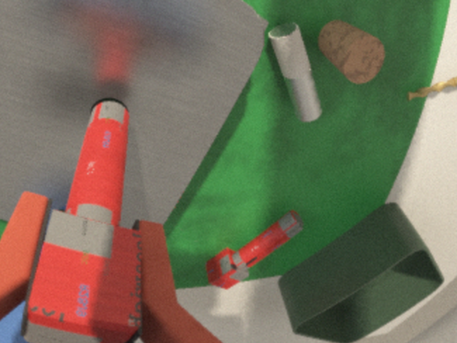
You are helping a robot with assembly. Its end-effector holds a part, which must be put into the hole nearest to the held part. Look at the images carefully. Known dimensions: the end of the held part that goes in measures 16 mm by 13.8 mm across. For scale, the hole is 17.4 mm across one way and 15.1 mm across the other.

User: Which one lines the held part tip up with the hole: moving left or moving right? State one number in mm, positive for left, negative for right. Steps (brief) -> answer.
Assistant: Tip at (110, 117), hole at (109, 115)
Gap along the axis ≈ 9.7 mm
Pushed straight in, it lands at (112, 104)
Its miss has a component of 1.3 px right
Scale that way ≈ 2.62 px/mm
Offset = 1.3 / 2.62 = 0.5 mm
Answer: 0.5
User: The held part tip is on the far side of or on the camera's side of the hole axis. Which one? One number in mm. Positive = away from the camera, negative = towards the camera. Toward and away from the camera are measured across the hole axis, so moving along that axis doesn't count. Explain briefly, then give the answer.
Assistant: Tip at (110, 117), hole at (109, 115)
Gap along the axis ≈ 9.7 mm
Pushed straight in, it lands at (112, 104)
Its miss has a component of 11.0 px towards the camera
Scale that way ≈ 2.27 px/mm
Offset = 11.0 / 2.27 = 4.8 mm
Answer: -4.8
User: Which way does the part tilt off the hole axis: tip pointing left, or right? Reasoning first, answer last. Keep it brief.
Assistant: Tip at (110, 117)
50 mm back along its center line: (90, 229)
If it were straight, that would be at (98, 227)
The difference has a component of 7.4 px left
At about 4.19 px/mm, that's 7.4 / 4.19 = 1.8 mm
Its back end leans asin(1.8 / 50) = 2° that way, so its tip points right
Answer: Right
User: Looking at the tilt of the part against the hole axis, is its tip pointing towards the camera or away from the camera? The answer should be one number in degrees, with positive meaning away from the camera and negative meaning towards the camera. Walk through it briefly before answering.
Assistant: Tip at (110, 117)
50 mm back along its center line: (90, 229)
If it were straight, that would be at (98, 227)
The difference has a component of 2.8 px away from the camera
At about 2.64 px/mm, that's 2.8 / 2.64 = 1.1 mm
Its back end leans asin(1.1 / 50) = 1° that way, so its tip points towards the camera
Answer: -1
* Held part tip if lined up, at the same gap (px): (107, 129)
